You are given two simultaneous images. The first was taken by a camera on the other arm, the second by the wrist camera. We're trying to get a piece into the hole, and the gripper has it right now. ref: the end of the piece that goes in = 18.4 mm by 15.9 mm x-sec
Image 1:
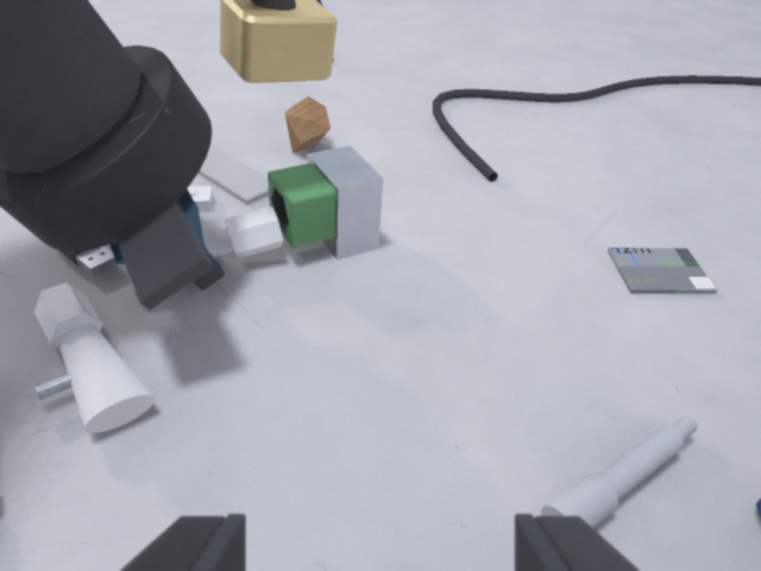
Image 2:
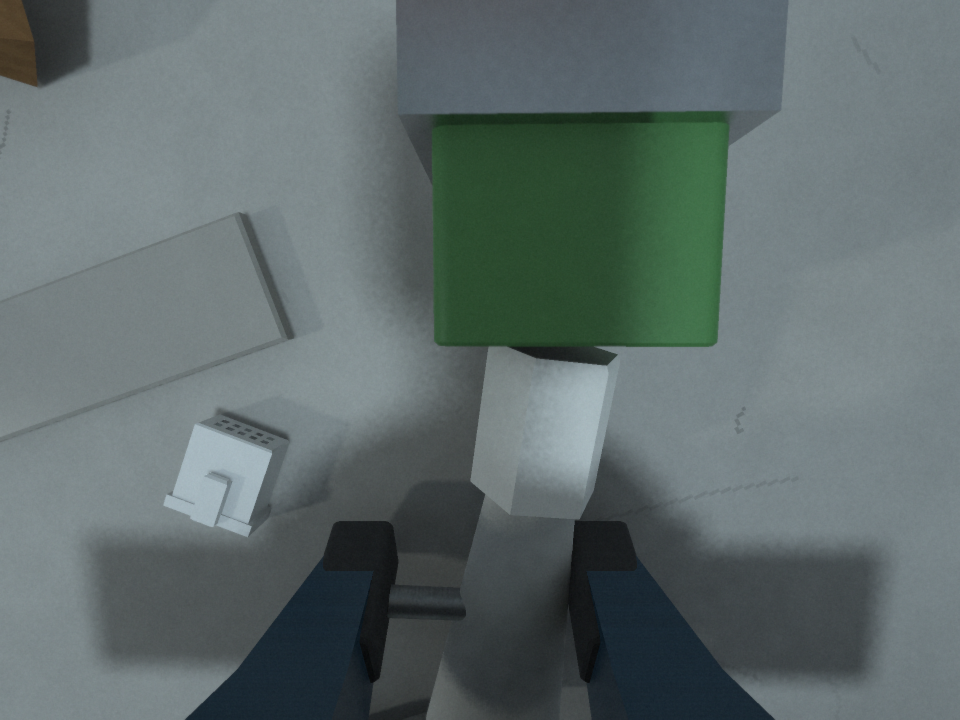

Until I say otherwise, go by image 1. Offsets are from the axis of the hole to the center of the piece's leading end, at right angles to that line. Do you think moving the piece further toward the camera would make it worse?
No
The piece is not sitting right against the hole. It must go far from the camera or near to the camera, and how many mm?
Near to the camera, by 3.7 mm.
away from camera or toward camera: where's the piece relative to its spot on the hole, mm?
away from camera, 3.7 mm
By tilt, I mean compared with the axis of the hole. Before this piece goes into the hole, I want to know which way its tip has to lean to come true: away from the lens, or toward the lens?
Away from the lens
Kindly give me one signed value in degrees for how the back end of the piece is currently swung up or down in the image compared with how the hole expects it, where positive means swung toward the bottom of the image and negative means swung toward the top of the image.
+2°
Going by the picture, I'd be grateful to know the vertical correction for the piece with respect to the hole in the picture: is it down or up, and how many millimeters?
Up, 6.5 mm
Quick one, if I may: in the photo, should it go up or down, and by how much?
Up, 6.5 mm
